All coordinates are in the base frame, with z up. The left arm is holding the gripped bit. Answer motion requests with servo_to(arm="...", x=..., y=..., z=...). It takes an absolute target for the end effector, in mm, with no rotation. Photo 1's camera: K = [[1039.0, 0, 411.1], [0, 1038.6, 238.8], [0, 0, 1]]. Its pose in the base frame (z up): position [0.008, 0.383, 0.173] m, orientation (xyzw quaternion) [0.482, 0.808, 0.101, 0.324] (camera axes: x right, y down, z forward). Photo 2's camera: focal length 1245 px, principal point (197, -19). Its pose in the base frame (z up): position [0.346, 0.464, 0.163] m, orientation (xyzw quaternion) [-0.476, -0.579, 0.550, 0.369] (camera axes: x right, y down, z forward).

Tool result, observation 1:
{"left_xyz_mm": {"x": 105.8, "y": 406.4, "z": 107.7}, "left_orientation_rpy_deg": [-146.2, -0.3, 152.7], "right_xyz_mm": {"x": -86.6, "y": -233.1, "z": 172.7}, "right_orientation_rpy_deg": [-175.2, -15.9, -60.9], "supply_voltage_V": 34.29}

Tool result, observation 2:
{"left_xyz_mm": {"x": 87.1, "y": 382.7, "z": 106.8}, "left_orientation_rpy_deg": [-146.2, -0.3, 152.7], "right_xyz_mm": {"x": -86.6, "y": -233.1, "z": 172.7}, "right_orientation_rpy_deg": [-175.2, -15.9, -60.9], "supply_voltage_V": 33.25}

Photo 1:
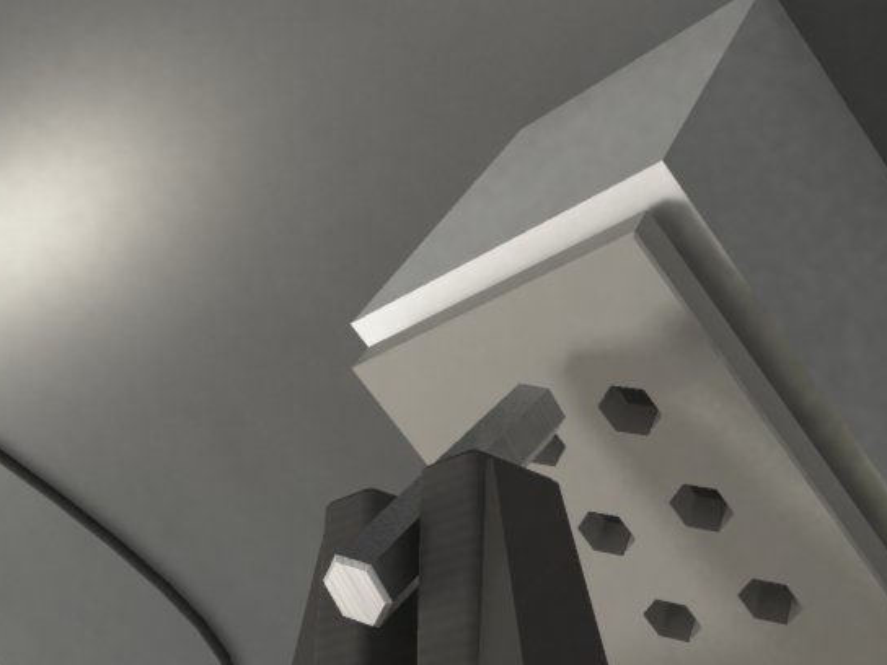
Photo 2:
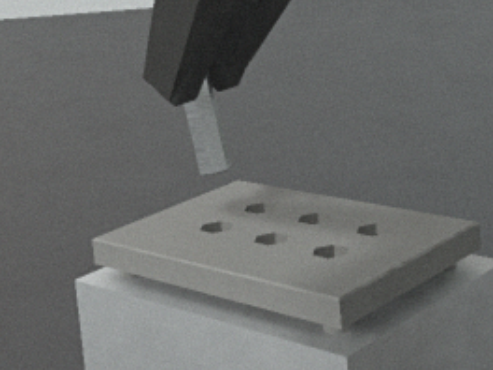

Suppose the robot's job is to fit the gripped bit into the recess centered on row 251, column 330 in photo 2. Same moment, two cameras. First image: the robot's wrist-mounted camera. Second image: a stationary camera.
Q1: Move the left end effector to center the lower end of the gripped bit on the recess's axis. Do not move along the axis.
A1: servo_to(arm="left", x=113.9, y=412.4, z=106.8)
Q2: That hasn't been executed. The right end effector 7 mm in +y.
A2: servo_to(arm="right", x=-86.6, y=-226.1, z=172.7)
